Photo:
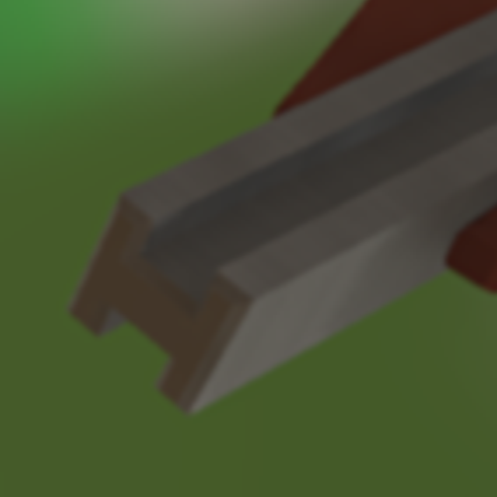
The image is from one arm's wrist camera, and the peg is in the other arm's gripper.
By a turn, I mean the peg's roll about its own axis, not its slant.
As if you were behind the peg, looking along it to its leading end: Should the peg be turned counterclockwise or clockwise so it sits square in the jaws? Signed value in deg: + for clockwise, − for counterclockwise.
3

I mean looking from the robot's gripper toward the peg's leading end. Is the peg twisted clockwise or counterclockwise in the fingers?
counterclockwise

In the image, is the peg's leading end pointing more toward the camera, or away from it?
toward
